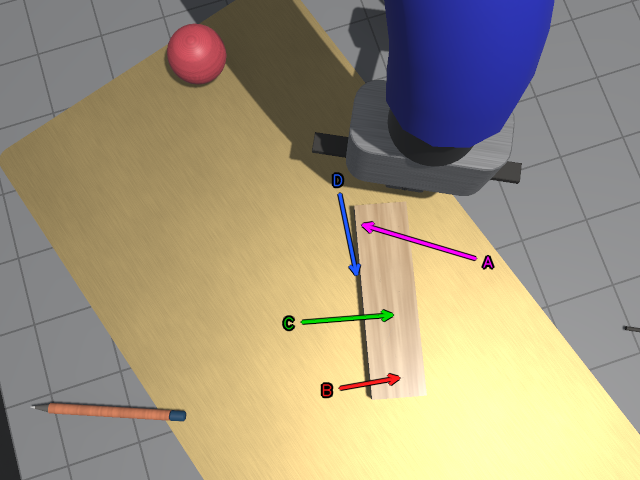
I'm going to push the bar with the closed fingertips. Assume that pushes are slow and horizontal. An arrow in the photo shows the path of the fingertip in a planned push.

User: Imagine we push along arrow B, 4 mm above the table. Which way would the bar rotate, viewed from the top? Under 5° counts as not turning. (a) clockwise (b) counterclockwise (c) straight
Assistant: b
